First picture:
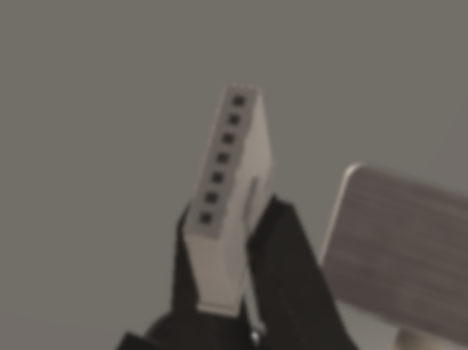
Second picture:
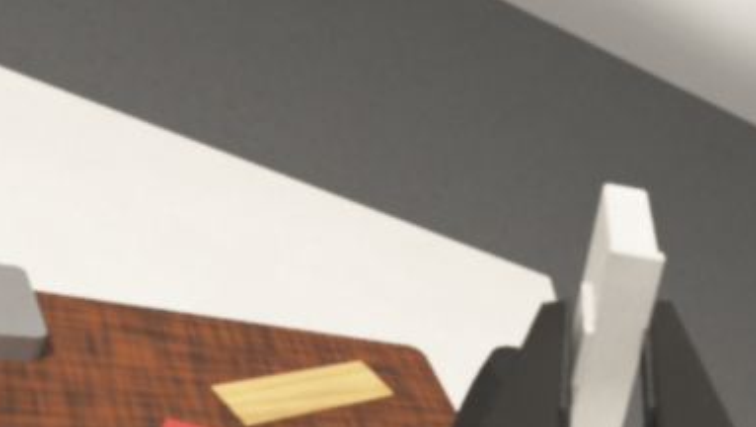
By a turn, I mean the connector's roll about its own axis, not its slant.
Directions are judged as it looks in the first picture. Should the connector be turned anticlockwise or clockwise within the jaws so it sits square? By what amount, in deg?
12° clockwise
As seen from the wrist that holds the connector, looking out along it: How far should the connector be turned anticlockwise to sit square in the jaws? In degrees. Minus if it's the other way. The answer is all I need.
12
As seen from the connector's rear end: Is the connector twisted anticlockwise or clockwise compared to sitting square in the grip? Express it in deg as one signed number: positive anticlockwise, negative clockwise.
-12
